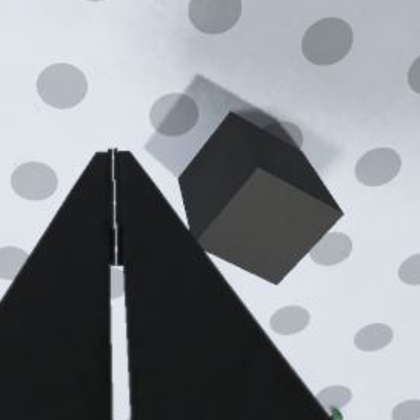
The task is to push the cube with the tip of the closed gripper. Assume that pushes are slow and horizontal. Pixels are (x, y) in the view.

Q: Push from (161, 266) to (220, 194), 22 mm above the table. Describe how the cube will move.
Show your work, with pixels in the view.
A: In the view, it goes mostly up.
The center of mass is at (252, 194). Projected to the push's height, it's at (254, 199).
The push's line passes left of the center of mass.
Pushing up, left of the center of mass, turns it clockwise.
Answer: It slides, and turns clockwise by about 30° (seen from above).
